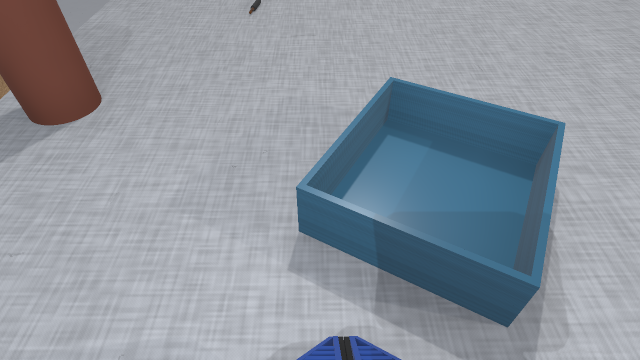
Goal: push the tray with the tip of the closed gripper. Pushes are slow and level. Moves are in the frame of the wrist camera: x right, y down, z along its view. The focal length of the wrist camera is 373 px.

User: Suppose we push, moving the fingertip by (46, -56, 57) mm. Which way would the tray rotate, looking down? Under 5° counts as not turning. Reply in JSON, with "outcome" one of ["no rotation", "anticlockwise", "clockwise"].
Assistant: {"outcome": "no rotation"}

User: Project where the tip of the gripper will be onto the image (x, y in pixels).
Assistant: (419, 207)

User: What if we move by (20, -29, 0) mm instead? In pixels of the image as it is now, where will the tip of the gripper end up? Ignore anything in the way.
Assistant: (393, 283)

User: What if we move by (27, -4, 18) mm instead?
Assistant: (400, 329)

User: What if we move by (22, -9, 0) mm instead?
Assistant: (399, 335)
